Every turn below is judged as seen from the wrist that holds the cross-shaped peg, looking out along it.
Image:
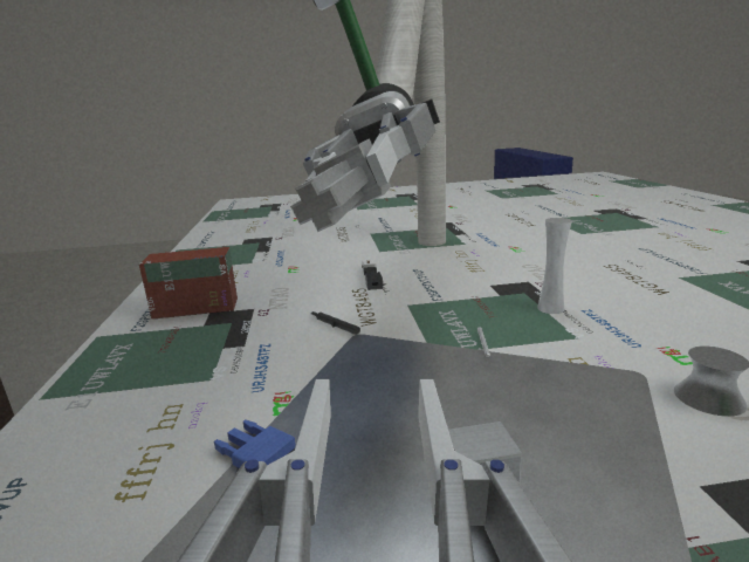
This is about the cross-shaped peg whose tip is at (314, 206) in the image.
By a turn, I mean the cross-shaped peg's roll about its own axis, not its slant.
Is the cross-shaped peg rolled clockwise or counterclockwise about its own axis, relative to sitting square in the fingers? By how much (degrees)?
Clockwise, 4.6 degrees
